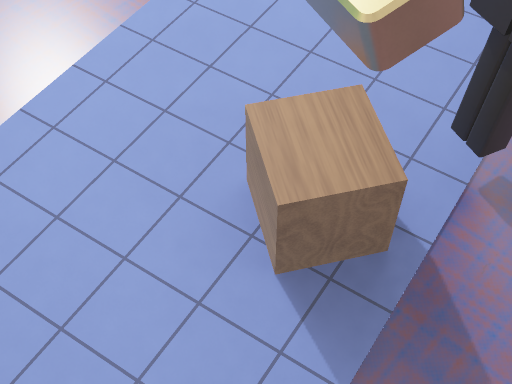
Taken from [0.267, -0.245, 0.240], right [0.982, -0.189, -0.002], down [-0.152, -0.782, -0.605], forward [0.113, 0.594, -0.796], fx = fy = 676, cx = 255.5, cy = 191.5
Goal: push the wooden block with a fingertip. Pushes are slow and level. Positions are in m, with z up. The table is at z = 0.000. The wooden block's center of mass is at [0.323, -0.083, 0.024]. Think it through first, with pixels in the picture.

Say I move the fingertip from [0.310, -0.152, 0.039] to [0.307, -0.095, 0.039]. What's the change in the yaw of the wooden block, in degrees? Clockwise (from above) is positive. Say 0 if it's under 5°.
Center of mass: [318, 179]
Path: [333, 323] to [286, 187]
Looking along the push, its line passes 0.017 m left of the center of mass.
Pushing on the left turns it clockwise.
Answer: 24
